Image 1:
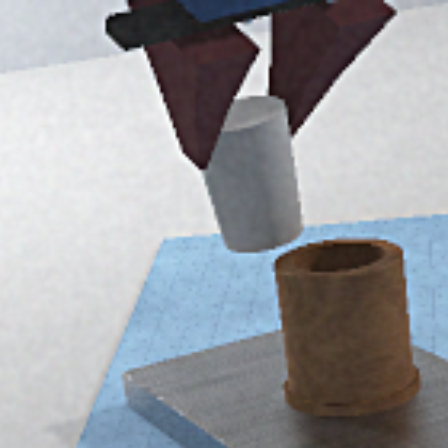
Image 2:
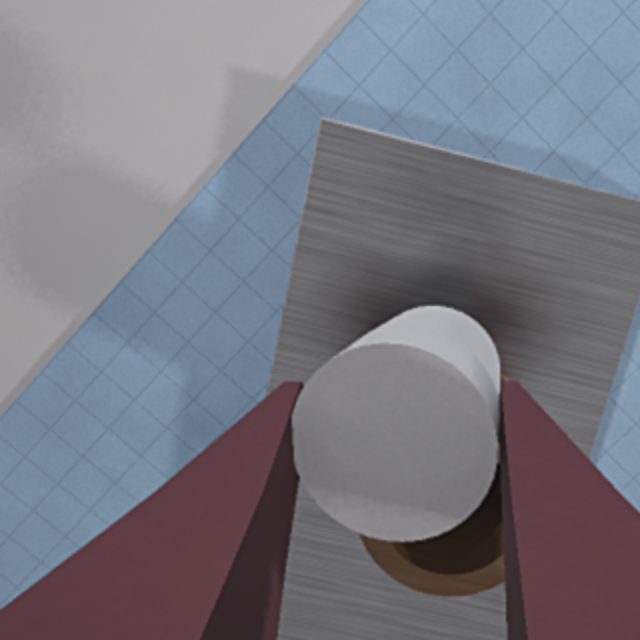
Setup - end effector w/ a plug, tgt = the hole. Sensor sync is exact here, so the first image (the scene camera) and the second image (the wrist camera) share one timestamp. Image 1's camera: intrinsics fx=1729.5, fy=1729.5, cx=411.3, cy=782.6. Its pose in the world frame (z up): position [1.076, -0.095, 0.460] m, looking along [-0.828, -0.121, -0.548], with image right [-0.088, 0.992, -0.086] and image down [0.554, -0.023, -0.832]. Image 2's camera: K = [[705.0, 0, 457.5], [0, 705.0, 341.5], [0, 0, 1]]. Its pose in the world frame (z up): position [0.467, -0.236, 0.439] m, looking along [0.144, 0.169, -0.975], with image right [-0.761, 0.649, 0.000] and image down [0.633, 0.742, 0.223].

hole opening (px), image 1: (338, 256)
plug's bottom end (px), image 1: (263, 235)
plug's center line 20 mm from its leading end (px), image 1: (250, 177)
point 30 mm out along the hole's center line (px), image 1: (327, 162)
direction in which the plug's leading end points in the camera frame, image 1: [0.16, 0.77, 0.62]
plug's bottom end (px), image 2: (434, 370)
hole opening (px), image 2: (451, 511)
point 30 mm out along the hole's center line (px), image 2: (449, 588)
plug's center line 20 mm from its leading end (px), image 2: (417, 401)
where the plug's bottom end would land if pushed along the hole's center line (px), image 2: (435, 366)
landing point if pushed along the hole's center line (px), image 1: (265, 244)

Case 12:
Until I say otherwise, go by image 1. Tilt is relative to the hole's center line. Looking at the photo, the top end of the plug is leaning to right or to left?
left

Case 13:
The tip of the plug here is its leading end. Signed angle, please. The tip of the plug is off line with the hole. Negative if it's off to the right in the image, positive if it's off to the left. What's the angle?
-5°

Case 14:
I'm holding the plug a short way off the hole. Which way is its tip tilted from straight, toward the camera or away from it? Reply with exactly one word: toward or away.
away

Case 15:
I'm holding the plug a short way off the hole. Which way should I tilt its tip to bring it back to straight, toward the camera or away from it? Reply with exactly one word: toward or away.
toward

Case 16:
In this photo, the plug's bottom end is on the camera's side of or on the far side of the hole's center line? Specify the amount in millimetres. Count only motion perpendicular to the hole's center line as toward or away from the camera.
23.5 mm to the far side

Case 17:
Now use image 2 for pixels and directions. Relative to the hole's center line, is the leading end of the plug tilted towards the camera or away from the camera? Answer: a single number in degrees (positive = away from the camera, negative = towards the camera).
-1
